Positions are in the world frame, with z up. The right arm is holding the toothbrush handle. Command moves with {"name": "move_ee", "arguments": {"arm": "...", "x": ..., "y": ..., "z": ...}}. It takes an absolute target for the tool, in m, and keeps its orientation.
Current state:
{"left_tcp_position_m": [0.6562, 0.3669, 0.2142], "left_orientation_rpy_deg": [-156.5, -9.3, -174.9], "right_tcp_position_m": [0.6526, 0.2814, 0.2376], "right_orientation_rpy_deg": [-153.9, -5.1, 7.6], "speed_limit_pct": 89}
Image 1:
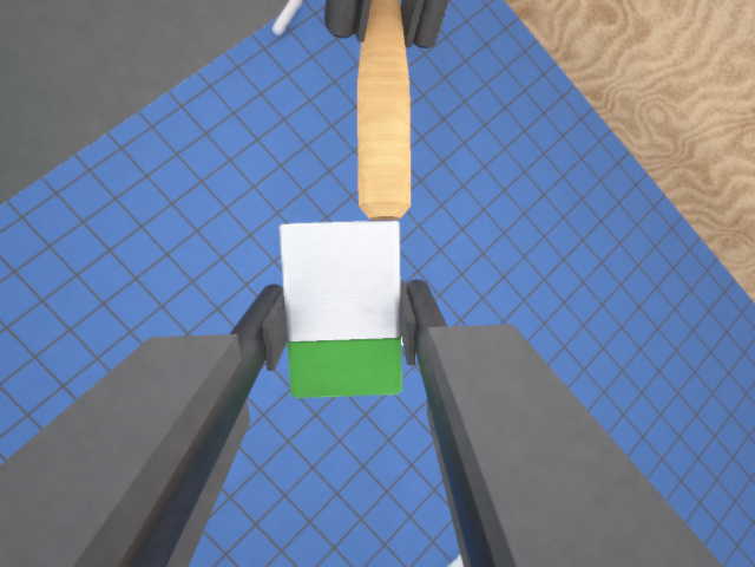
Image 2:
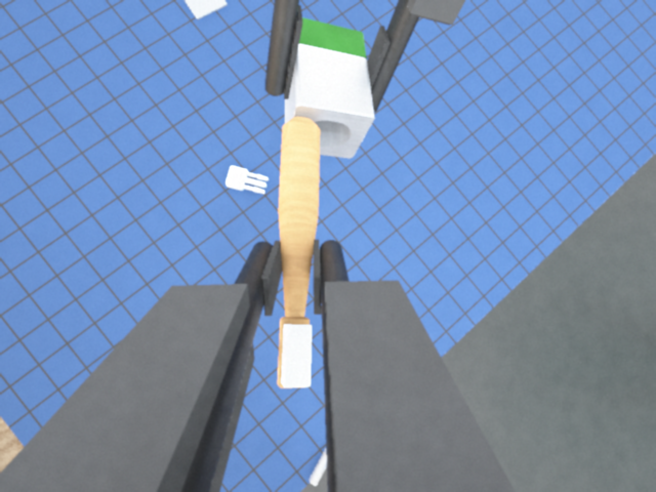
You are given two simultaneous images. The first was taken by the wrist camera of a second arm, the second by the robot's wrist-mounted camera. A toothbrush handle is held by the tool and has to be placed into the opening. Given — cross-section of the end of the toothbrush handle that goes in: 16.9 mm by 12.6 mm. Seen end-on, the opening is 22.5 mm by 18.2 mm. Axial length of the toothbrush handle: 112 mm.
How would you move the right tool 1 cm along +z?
{"name": "move_ee", "arguments": {"arm": "right", "x": 0.6526, "y": 0.2814, "z": 0.2476}}
